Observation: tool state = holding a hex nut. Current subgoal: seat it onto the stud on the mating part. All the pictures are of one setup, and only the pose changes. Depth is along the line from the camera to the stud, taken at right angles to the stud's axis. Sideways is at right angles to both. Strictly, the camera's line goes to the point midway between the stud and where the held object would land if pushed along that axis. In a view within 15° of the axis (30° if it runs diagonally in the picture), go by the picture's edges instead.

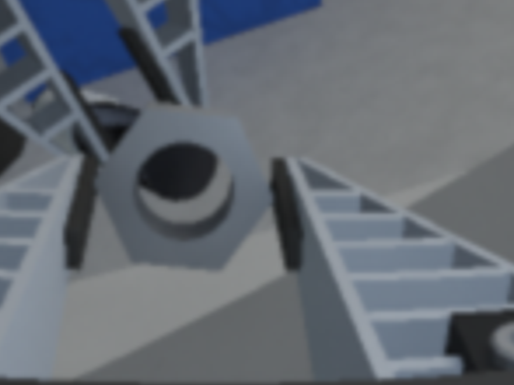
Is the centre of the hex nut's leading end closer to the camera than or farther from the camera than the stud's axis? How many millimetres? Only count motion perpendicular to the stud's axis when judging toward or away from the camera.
3.3 mm closer
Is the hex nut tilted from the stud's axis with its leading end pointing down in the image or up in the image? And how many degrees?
9 deg up

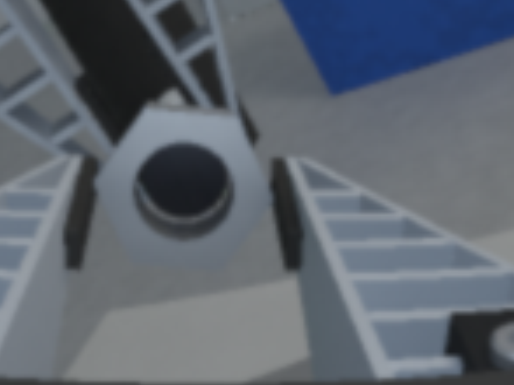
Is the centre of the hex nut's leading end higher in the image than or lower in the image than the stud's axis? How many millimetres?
0.1 mm lower
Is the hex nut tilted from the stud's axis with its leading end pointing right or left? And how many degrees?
0 deg

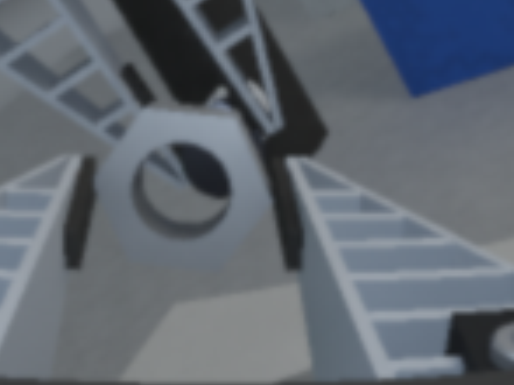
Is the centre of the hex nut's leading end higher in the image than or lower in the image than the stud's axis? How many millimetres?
2.0 mm lower
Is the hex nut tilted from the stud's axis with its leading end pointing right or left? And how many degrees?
0 deg

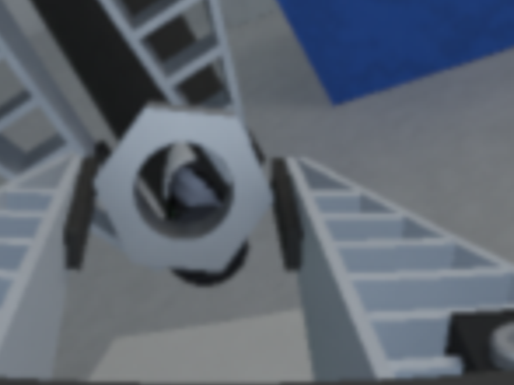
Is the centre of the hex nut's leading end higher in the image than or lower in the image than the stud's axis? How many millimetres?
12.6 mm higher
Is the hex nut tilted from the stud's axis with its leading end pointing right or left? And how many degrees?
0 deg
